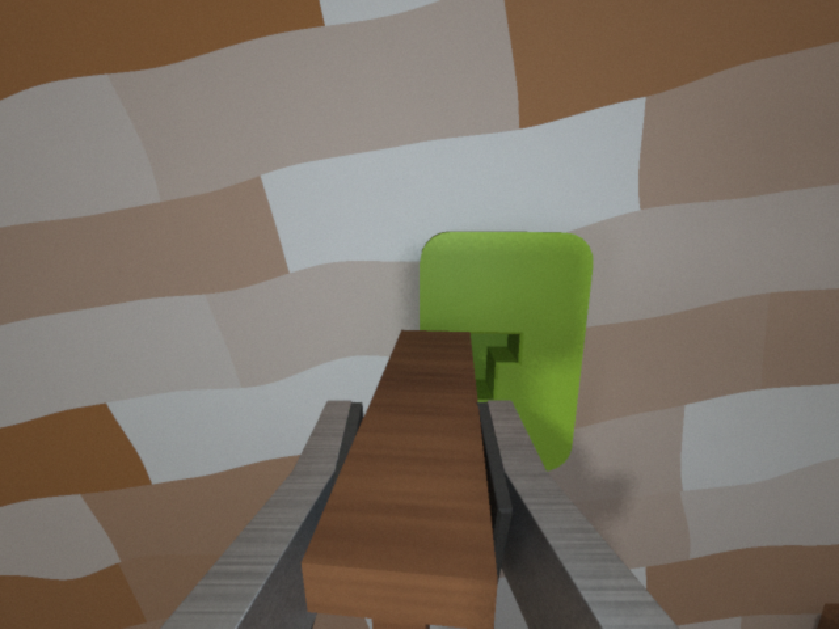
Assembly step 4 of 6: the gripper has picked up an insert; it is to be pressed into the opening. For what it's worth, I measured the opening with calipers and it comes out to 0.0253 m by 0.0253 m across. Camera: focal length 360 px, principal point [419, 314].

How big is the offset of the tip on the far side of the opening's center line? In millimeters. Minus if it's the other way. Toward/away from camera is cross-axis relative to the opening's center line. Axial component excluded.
-9
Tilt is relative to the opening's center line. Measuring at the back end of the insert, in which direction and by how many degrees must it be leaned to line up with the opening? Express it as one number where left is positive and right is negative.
-5°
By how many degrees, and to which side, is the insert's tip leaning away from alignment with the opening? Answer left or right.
5 degrees, right
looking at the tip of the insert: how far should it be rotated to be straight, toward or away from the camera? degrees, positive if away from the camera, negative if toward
+2°
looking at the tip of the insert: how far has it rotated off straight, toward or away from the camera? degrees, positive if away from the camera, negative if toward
-2°
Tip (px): [435, 362]
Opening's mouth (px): [482, 368]
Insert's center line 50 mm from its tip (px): [421, 464]
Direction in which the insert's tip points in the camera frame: [0.10, -0.29, 0.95]
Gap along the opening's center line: 6 mm
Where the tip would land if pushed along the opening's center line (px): [434, 356]
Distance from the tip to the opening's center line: 18 mm
